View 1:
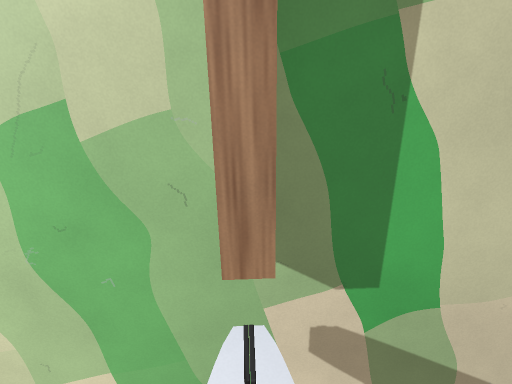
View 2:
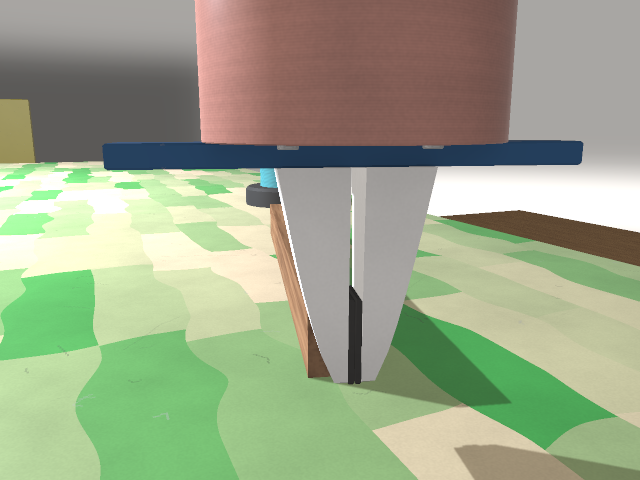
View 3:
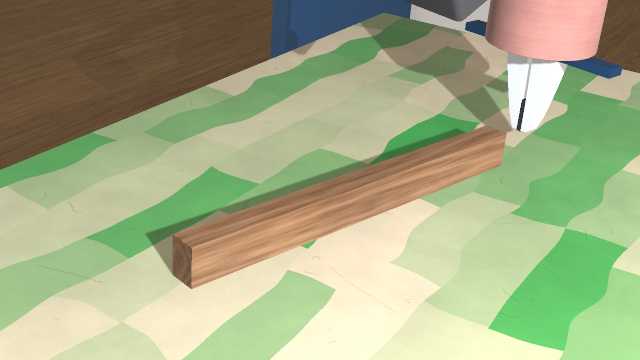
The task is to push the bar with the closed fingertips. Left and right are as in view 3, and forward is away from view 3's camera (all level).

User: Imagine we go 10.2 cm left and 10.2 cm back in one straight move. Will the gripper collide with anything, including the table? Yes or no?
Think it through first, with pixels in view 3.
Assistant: Path of the gripper's tip: [523, 128] to [388, 183]
Height above the table: 1.7 cm to 1.7 cm
After 2.7 cm, a finger hits the bar at [498, 130].
Answer: Yes
